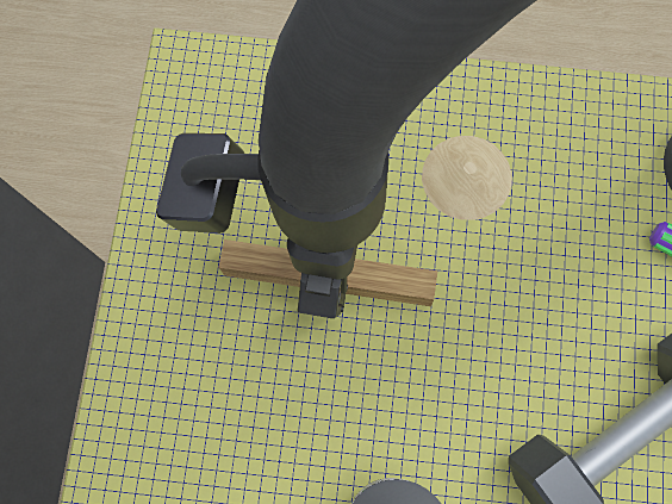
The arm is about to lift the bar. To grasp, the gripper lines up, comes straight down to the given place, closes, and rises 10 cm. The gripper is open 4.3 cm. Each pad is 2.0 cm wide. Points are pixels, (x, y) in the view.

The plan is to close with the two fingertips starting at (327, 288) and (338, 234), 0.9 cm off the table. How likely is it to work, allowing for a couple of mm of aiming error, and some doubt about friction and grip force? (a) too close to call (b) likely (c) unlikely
a
